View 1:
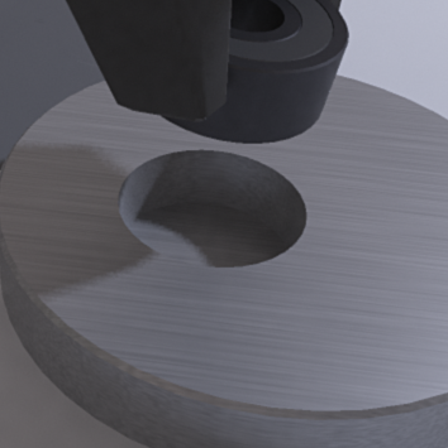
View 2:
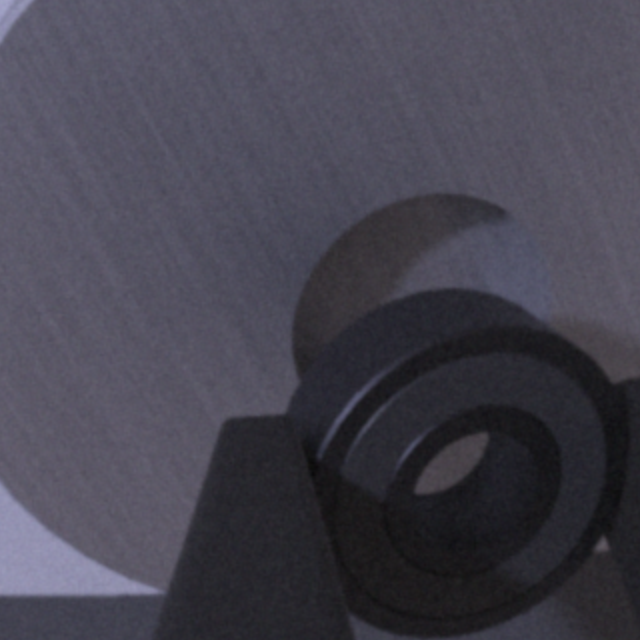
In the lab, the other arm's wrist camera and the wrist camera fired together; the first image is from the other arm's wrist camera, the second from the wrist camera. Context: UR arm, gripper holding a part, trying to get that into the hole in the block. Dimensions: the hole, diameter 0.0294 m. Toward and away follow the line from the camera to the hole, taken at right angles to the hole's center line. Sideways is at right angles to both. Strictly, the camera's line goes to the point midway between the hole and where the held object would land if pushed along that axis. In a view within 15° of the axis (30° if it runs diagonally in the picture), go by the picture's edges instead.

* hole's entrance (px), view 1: (212, 203)
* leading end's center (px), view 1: (226, 80)
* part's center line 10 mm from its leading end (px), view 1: (242, 19)
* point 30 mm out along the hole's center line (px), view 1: (237, 23)
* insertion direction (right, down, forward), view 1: [-0.04, 0.74, 0.67]
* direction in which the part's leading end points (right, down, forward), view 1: [-0.14, 0.68, 0.72]
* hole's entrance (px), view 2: (426, 325)
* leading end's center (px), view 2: (432, 440)
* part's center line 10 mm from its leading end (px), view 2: (470, 486)
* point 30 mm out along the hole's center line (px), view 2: (533, 474)
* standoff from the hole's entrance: 18.3 mm
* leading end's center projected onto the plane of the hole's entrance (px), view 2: (380, 353)
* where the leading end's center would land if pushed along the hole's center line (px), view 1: (212, 181)
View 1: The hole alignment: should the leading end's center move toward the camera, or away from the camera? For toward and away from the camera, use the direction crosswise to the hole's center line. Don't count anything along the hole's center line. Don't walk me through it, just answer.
toward
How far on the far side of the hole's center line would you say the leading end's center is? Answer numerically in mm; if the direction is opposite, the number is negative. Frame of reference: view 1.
5.6
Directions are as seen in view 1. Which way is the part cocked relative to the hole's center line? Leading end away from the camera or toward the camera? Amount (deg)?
away, 4°
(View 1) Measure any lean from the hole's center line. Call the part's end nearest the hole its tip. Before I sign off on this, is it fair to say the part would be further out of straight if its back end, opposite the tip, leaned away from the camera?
No
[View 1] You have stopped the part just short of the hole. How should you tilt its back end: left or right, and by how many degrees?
Left, 6°
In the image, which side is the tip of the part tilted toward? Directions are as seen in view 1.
Left
